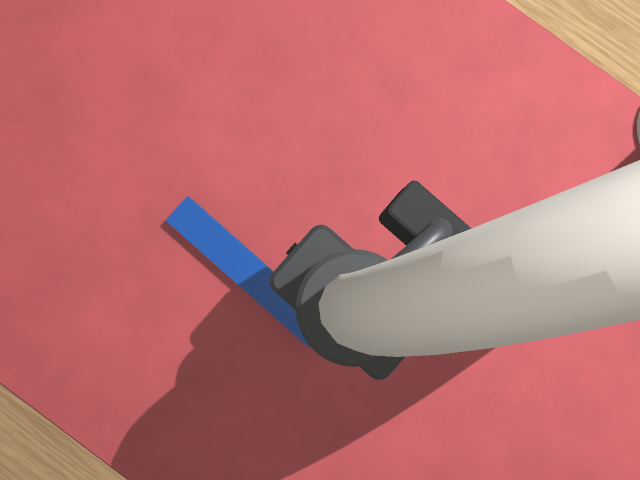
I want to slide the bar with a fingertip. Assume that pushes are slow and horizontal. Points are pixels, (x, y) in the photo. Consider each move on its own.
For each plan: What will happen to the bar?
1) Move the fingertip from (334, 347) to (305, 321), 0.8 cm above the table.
It slides along with almost no turn.
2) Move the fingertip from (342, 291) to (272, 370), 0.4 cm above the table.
It slides, and turns clockwise by about 40° (seen from above).
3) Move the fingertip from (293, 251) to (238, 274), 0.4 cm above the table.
It slides along with almost no turn.
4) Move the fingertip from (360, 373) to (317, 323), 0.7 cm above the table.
It slides along with almost no turn.
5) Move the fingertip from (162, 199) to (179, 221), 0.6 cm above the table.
It slides along with almost no turn.
